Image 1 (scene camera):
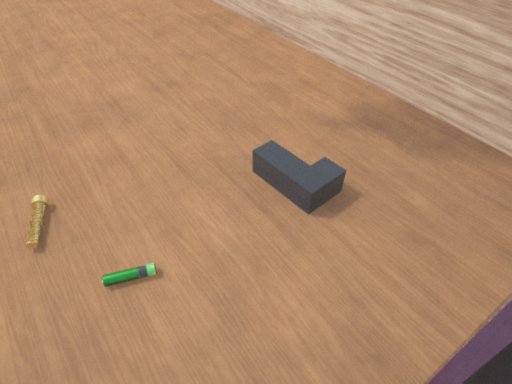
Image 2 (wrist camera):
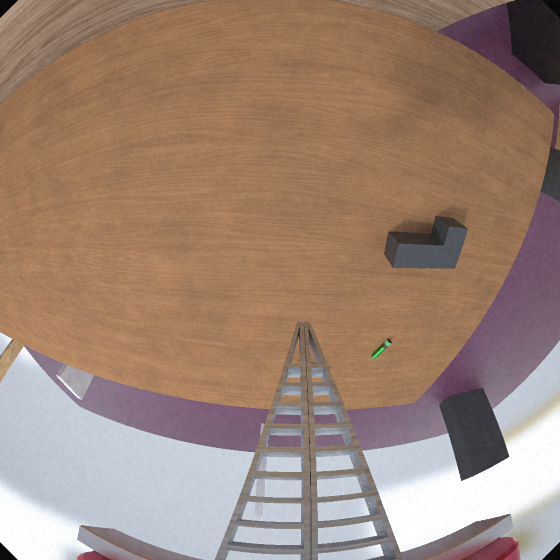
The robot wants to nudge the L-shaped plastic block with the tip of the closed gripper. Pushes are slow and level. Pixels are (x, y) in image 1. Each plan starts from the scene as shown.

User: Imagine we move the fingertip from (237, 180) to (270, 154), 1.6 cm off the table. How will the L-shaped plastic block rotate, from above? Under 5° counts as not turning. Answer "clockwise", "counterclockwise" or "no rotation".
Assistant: clockwise

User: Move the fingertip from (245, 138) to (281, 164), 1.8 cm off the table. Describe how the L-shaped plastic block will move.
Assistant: It slides along with almost no turn.

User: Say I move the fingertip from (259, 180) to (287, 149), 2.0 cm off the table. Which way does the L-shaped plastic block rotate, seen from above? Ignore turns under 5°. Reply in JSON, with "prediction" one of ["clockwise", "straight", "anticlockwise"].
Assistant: {"prediction": "clockwise"}

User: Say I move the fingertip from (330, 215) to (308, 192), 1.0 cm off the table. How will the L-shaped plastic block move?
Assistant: It slides along with almost no turn.

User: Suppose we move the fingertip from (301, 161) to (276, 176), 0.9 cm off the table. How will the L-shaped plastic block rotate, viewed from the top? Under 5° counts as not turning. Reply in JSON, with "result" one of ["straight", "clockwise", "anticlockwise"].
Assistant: {"result": "anticlockwise"}

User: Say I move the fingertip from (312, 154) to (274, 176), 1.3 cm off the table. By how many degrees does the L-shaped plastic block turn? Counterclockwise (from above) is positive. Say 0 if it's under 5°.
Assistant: 34

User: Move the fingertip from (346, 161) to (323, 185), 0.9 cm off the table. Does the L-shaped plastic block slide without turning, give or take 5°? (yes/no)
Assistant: no

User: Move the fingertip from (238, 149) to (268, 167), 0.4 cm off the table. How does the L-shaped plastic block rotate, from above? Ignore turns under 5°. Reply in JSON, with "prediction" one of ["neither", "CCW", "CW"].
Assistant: {"prediction": "neither"}

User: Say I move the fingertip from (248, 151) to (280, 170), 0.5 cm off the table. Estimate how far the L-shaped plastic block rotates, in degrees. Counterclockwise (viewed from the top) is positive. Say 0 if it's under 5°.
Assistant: 0

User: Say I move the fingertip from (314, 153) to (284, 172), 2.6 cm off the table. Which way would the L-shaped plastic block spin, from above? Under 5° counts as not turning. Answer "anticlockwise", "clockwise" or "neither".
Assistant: anticlockwise

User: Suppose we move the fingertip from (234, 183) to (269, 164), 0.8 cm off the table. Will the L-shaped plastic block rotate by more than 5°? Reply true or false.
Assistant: true

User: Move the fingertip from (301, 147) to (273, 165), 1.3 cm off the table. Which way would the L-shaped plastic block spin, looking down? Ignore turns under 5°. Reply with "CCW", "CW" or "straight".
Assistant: CCW
